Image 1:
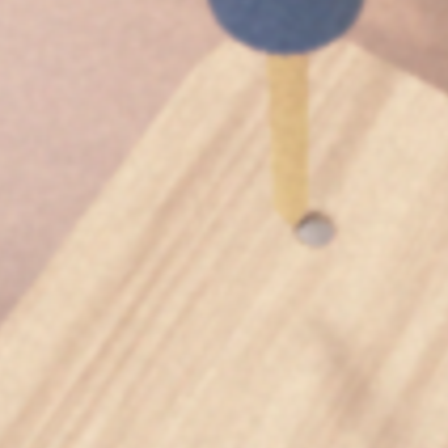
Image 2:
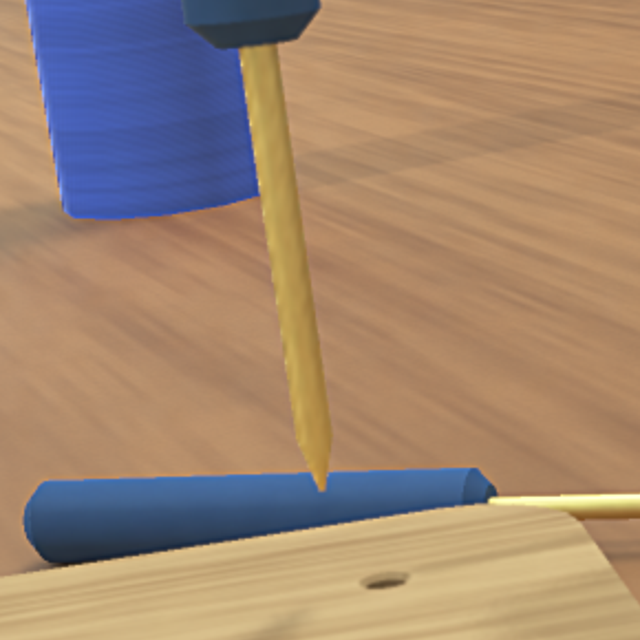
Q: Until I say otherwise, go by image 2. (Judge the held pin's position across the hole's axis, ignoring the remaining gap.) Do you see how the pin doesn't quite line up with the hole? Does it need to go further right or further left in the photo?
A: It needs to go further right.
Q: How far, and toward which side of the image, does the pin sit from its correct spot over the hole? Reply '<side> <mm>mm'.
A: left 4mm
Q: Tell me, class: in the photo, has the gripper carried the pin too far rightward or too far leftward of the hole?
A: It has carried it too far leftward.
